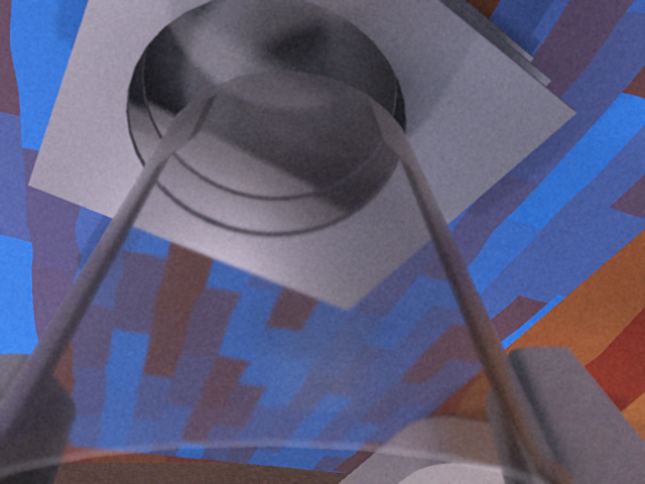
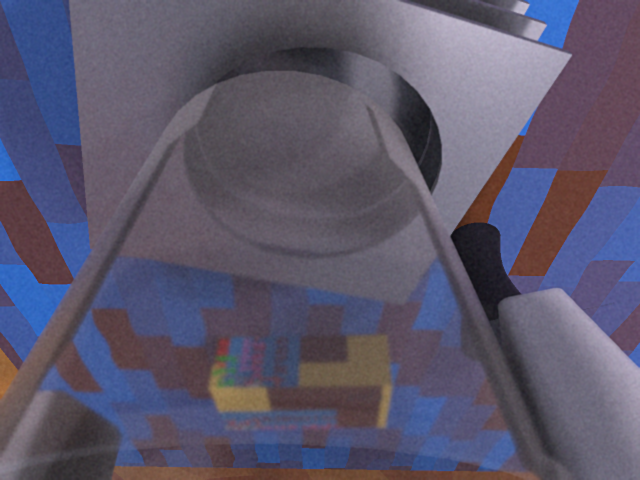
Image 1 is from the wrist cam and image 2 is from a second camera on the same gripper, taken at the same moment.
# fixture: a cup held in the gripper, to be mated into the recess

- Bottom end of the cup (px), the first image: [288, 193]
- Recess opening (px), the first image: [269, 139]
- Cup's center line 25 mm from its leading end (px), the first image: [284, 287]
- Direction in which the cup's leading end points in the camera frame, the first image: [-0.02, -0.71, 0.70]
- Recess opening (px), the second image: [313, 172]
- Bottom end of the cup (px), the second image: [286, 191]
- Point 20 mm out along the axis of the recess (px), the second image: [312, 234]
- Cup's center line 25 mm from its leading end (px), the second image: [281, 285]
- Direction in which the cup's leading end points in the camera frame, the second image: [-0.02, -0.71, 0.70]
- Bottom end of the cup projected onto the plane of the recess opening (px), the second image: [288, 158]
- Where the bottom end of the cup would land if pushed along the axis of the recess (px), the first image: [289, 160]
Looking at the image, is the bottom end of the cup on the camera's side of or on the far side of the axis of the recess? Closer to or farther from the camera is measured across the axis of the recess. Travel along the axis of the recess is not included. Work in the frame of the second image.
Camera's side
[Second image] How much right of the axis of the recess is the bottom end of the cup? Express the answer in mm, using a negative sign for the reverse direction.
-5.6
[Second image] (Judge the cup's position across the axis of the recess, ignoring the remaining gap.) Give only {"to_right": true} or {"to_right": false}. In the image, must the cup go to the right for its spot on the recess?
{"to_right": true}
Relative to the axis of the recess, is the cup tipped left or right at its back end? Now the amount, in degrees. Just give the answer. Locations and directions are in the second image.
1° right
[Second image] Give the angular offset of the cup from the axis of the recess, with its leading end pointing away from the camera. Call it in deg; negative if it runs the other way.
0
